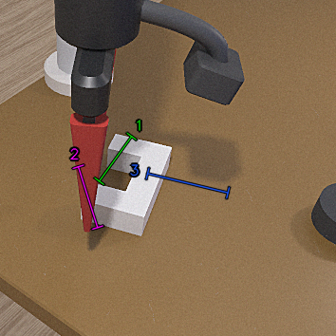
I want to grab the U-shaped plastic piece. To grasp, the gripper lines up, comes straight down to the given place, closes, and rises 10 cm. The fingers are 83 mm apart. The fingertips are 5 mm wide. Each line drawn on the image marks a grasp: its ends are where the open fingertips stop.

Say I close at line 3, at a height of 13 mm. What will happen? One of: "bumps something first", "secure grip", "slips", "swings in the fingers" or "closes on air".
bumps something first
